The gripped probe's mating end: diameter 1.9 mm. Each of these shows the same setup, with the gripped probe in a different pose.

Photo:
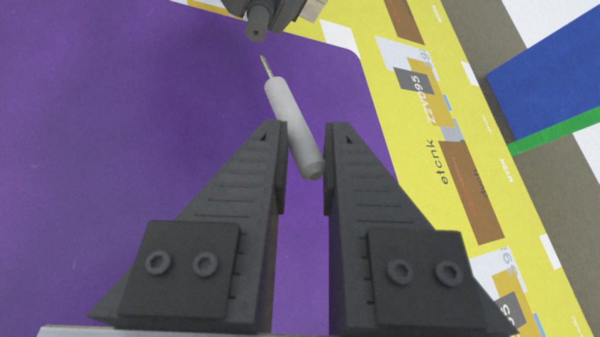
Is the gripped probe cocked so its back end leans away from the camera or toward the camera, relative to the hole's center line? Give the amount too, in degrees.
6 deg toward
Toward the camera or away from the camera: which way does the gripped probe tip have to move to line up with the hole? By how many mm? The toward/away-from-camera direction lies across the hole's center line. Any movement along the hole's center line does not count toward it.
0.2 mm toward
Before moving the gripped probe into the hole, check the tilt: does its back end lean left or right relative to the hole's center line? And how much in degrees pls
20 deg right
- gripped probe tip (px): (260, 54)
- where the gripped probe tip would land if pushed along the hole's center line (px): (264, 35)

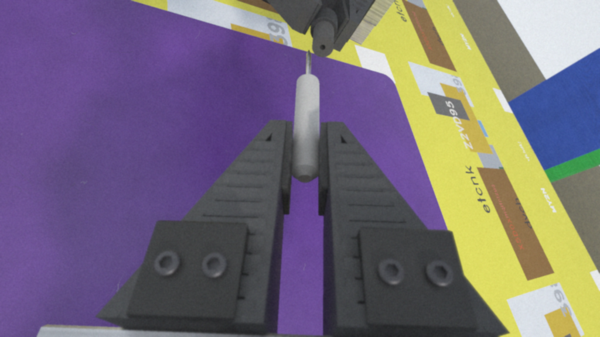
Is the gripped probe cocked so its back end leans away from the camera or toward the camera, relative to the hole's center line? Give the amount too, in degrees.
5 deg away
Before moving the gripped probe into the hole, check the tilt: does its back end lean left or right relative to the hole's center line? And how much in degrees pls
3 deg right
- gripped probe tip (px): (308, 49)
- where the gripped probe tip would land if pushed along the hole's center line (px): (309, 46)

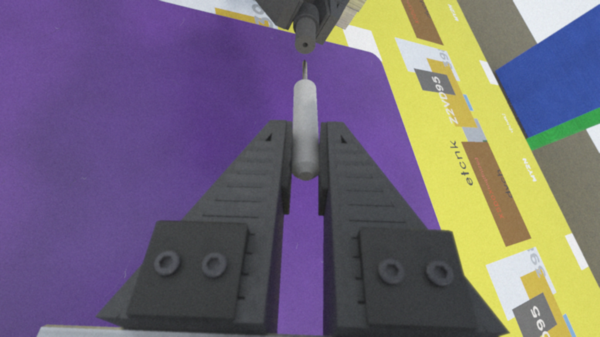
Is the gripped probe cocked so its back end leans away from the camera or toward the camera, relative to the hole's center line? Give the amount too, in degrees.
5 deg toward
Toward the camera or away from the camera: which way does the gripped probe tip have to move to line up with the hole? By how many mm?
1.0 mm toward
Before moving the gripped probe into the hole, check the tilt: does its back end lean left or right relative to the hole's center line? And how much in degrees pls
2 deg right
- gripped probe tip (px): (304, 59)
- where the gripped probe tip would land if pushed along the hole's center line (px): (305, 47)

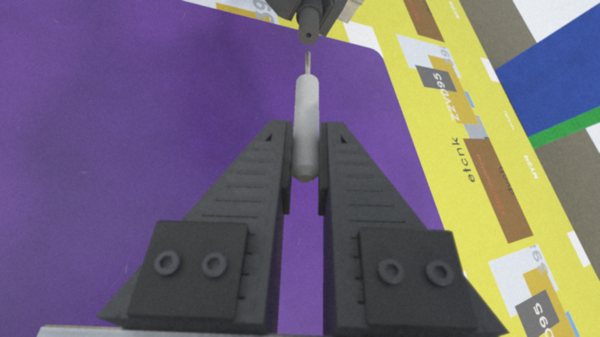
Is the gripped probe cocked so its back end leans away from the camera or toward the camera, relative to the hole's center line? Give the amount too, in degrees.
0 deg
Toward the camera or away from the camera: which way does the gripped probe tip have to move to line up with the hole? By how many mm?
0.1 mm toward
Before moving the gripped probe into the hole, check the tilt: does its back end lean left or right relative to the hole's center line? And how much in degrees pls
0 deg
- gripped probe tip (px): (308, 49)
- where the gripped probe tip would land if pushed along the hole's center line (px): (308, 35)

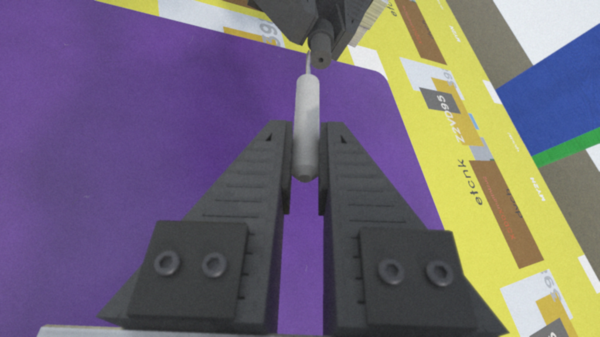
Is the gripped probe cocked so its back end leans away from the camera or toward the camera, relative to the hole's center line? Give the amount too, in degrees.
3 deg away
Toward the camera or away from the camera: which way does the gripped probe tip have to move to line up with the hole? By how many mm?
5.0 mm away
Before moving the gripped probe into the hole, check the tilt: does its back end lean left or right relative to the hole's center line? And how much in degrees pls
0 deg
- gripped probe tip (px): (308, 49)
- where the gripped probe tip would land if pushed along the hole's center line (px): (308, 48)
